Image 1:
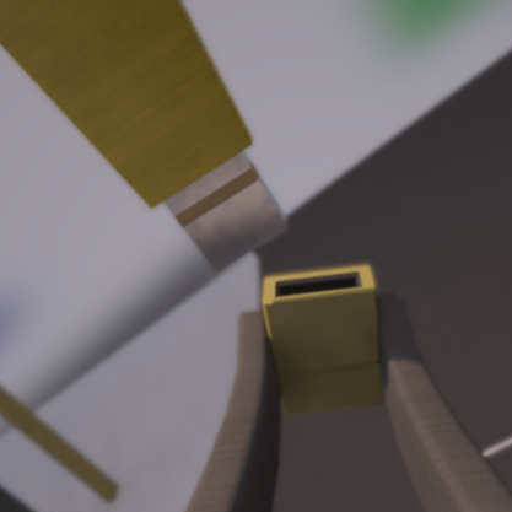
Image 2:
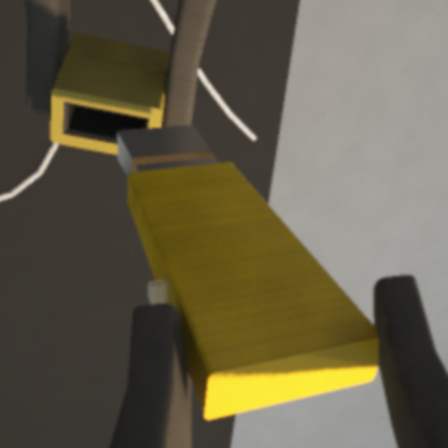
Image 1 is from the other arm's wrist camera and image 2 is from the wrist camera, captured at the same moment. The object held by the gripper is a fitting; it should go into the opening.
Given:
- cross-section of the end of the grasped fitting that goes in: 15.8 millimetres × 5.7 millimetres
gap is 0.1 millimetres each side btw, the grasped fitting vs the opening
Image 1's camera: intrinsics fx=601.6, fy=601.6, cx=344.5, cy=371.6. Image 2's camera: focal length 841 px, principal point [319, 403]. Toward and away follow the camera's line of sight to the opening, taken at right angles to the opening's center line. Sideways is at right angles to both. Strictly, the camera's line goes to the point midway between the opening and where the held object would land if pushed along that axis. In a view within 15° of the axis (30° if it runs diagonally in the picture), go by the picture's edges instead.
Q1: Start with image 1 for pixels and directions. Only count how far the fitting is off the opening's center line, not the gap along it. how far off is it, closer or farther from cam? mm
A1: closer, 5.2 mm
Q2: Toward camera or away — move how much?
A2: 5.2 mm away from the camera.
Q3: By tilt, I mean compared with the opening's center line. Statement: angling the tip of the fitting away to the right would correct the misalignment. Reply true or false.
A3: false
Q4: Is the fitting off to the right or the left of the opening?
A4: It's off to the left.
